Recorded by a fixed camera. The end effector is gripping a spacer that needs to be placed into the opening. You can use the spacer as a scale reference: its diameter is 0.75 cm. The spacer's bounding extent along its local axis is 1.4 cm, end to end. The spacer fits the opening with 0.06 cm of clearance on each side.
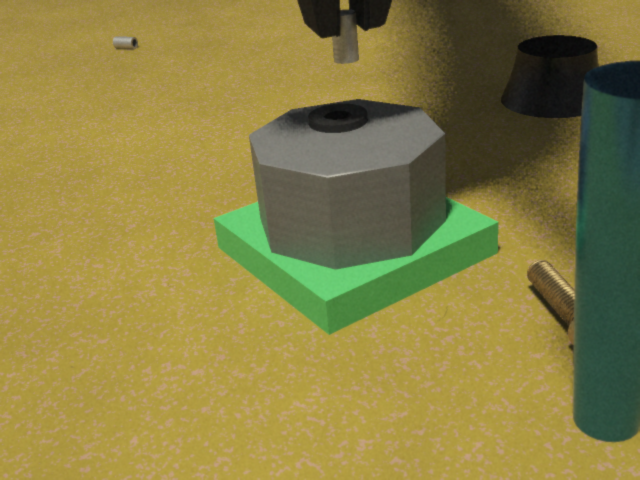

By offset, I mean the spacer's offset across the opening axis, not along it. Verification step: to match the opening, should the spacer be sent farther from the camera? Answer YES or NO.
YES
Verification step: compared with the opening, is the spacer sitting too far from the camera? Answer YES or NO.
NO
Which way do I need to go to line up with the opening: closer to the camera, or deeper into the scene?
Deeper into the scene.
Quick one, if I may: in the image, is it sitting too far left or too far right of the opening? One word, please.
right
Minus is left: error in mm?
4.0 mm
